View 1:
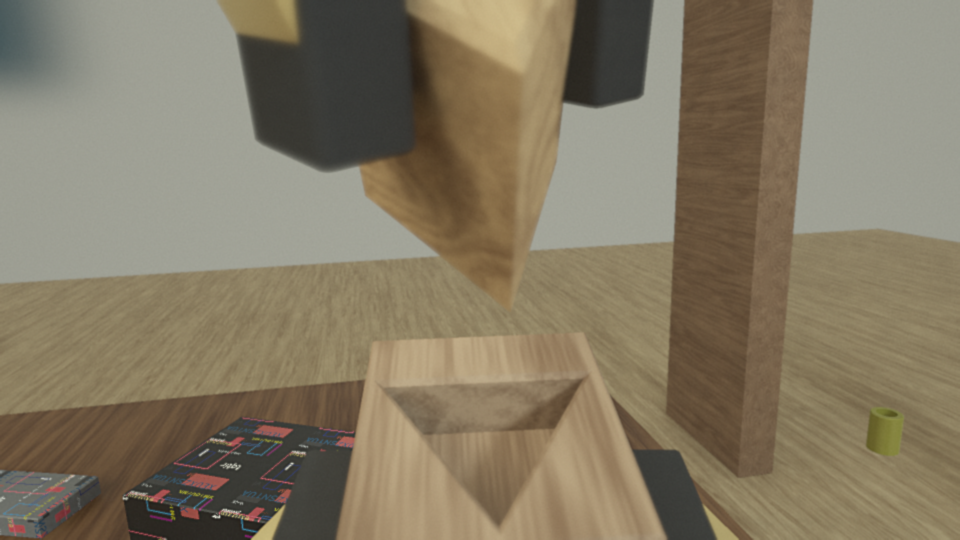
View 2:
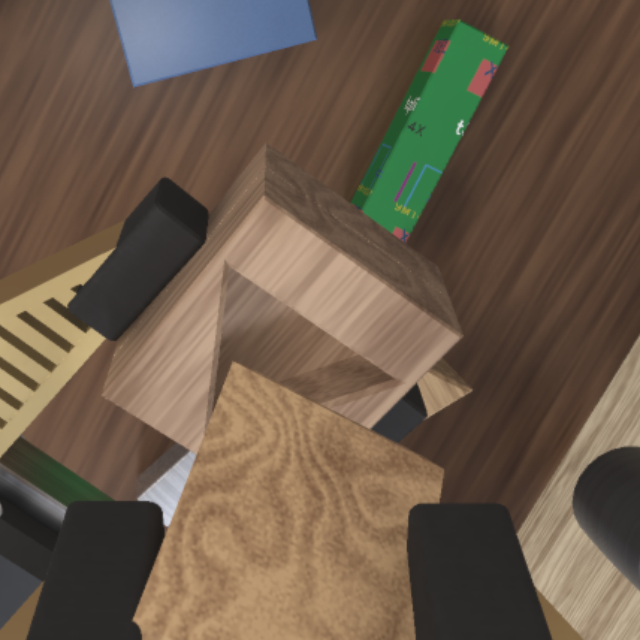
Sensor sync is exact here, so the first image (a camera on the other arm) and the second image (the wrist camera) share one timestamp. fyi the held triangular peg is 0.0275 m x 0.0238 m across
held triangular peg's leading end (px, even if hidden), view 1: (477, 223)
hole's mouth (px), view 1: (488, 417)
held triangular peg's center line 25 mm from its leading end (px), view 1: (474, 51)
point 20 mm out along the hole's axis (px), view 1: (487, 293)
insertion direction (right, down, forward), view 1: [0.01, 0.89, 0.45]
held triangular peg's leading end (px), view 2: (312, 437)
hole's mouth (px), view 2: (277, 367)
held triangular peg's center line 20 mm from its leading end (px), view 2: (269, 590)
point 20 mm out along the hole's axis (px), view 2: (277, 450)
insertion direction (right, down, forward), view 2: [0.05, -0.41, 0.91]
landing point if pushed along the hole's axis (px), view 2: (305, 328)
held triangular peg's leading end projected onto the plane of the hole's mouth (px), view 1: (479, 382)
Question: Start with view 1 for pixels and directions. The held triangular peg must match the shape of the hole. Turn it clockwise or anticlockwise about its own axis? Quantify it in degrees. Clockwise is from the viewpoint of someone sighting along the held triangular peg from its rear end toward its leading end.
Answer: clockwise, 11 degrees
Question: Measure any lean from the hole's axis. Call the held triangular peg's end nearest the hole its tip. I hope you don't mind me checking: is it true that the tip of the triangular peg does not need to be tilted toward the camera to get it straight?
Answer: No
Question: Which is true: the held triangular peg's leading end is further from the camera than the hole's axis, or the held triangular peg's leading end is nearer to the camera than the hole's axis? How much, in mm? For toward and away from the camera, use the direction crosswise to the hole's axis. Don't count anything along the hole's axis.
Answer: further, 7.9 mm
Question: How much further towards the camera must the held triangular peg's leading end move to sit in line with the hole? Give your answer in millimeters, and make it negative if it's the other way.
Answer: 7.9
